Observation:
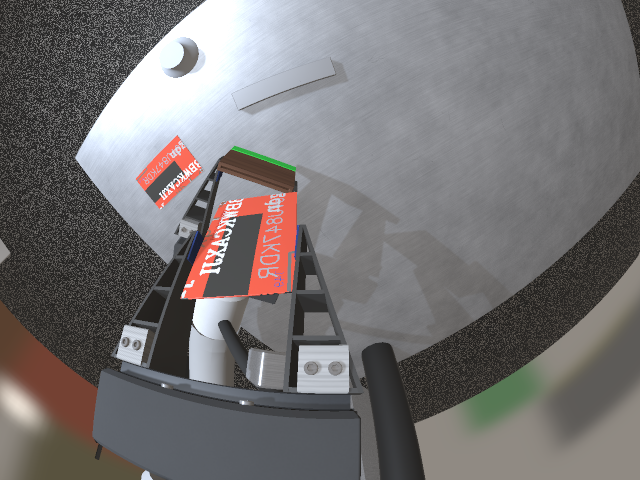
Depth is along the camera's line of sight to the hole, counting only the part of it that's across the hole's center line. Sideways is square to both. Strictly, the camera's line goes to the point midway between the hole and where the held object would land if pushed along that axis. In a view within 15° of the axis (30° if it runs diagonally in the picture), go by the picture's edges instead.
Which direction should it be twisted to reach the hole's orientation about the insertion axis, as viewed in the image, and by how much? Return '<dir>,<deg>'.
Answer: clockwise,29
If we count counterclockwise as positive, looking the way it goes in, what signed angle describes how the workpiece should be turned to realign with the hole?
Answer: -29°
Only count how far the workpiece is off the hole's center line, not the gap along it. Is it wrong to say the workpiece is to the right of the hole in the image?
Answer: No
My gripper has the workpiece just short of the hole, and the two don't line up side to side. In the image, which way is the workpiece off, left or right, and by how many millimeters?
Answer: Right, 7 mm
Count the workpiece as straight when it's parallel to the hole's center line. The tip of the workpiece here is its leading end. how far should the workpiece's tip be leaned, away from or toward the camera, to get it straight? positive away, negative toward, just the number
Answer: +2°
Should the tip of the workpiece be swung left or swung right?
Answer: It should be swung right.
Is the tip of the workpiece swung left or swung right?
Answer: It's swung left.
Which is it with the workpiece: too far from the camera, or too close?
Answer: Too far from the camera, 3 mm.
